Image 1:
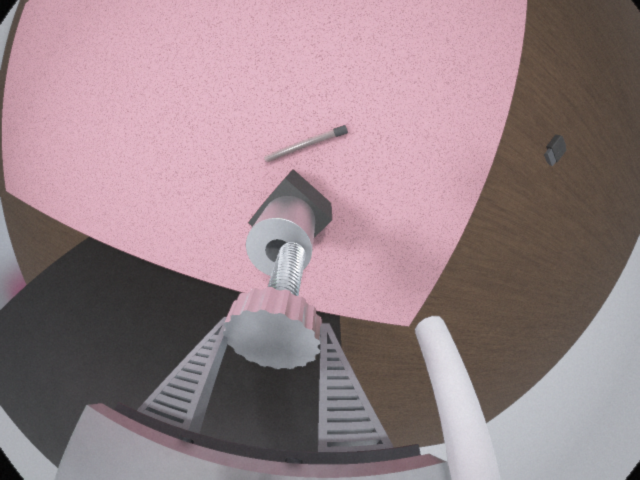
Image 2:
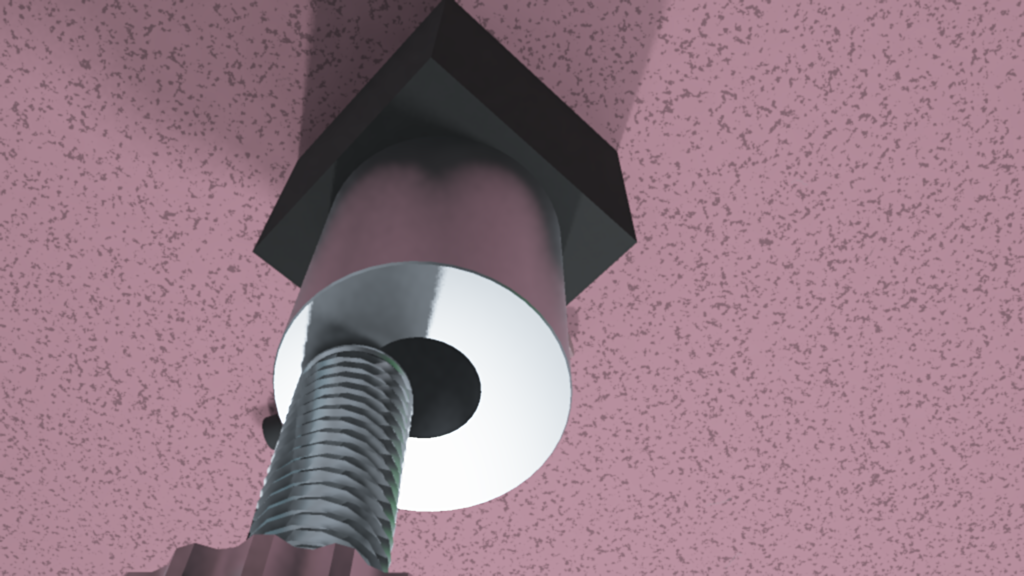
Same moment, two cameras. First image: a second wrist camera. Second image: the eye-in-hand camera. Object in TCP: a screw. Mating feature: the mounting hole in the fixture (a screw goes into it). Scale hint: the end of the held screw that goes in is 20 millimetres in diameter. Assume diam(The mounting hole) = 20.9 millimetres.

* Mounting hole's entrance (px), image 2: [420, 389]
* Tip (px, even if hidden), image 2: [355, 392]
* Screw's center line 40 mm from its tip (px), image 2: [320, 547]
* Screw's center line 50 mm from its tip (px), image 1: [280, 299]
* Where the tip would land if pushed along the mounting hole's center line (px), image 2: [357, 387]
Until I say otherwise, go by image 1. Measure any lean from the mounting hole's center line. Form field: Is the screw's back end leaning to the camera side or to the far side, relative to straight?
The back end leans 3° to the far side.
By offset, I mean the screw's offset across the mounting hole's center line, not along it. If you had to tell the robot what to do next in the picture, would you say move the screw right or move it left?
I'd say move it left.
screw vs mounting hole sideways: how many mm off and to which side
10 mm, right
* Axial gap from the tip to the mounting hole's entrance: 2 mm
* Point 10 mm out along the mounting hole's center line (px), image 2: [415, 423]
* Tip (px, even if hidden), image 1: [292, 253]
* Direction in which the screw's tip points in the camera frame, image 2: [-0.01, -0.43, 0.90]
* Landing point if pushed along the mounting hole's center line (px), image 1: [292, 252]
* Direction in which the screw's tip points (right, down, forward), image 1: [0.02, -0.47, 0.88]
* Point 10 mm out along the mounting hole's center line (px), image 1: [276, 258]
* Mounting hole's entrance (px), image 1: [278, 251]
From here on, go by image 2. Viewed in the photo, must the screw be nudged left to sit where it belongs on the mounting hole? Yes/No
No
